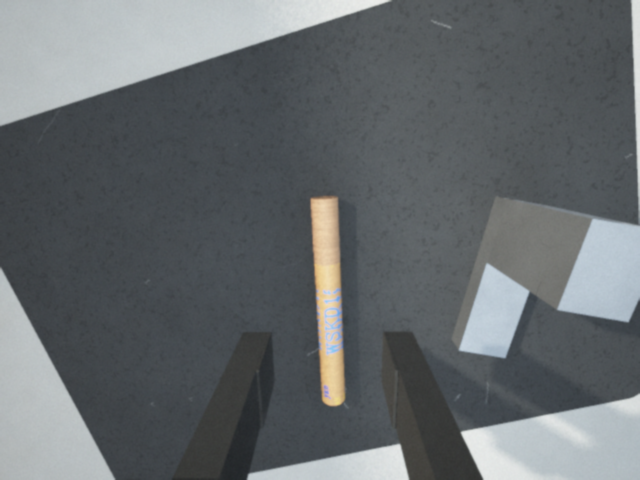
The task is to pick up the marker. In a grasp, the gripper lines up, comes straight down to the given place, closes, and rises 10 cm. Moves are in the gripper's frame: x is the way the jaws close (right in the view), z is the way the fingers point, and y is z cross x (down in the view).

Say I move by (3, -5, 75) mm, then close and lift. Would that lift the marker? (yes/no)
yes

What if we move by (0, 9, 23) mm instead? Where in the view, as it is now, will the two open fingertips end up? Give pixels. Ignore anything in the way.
(281, 345) and (374, 345)

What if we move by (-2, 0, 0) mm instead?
(268, 356) and (377, 355)

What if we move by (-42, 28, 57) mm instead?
(223, 342) and (297, 342)

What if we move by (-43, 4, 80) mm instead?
(229, 290) and (297, 290)

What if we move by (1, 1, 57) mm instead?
(290, 300) and (367, 300)

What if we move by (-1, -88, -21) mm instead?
(240, 136) and (397, 133)
